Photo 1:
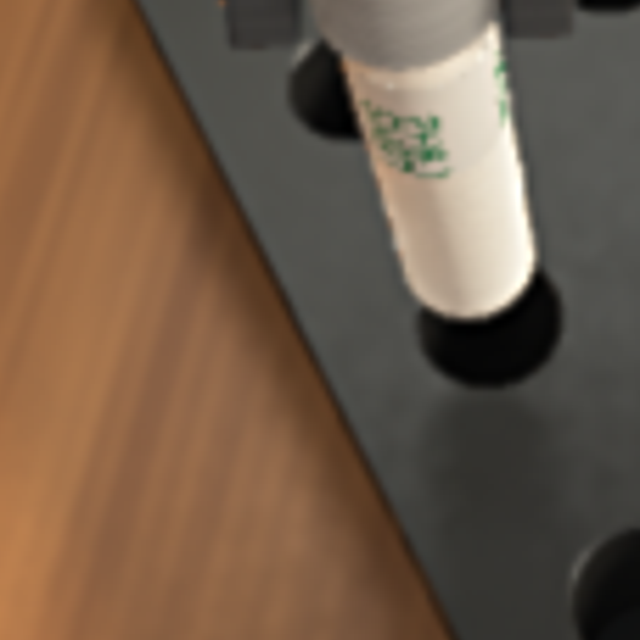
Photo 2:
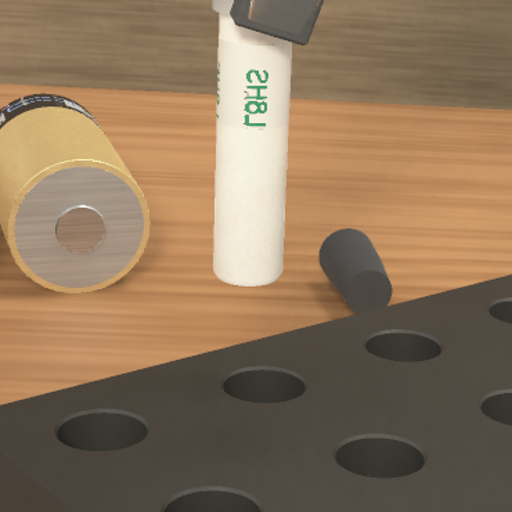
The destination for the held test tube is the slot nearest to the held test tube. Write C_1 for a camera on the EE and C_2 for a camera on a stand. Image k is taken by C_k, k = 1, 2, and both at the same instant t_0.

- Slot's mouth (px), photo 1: (488, 318)
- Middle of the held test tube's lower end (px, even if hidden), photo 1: (468, 261)
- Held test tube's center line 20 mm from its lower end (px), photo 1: (443, 150)
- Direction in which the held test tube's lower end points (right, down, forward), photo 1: [0.12, 0.60, 0.79]
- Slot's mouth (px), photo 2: (264, 384)
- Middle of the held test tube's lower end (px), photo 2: (247, 274)
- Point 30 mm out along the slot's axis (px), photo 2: (270, 213)
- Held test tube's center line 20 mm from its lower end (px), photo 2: (251, 156)
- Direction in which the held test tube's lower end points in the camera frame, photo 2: [-0.07, 0.95, 0.32]
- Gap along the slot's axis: 20 mm
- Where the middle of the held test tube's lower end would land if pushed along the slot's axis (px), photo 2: (244, 385)
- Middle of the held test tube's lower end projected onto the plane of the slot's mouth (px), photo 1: (489, 351)

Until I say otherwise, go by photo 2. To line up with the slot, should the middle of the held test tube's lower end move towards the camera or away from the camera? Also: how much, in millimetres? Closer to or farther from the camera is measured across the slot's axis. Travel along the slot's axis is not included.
1 mm away
